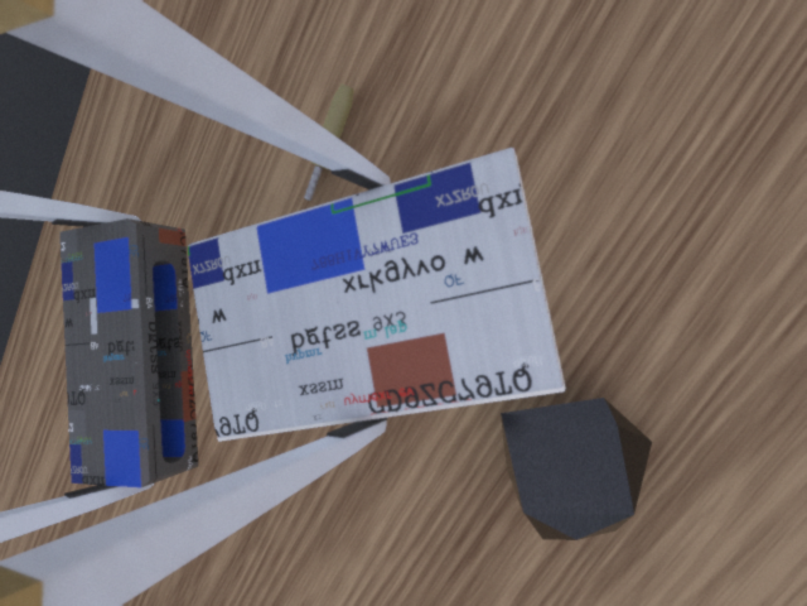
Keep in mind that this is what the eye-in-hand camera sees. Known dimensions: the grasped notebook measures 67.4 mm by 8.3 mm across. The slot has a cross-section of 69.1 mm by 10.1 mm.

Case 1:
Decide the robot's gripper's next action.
Tilt the grasped notebook's rear end 7° toward the bottom of the picture and 3° nearer to the camera, pivoting on its tip. Move the grasped notebook 6.1 mm toward the bottom of the picture and 3.6 mm nearer to the camera. Then slide it straight in.
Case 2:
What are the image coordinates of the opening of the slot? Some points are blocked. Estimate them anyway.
(169, 360)
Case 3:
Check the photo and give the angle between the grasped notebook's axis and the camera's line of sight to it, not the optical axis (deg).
51
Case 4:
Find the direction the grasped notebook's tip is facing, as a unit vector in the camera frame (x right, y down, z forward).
[-0.92, 0.20, 0.32]
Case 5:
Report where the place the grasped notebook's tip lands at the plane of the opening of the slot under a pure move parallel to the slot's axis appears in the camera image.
(176, 342)
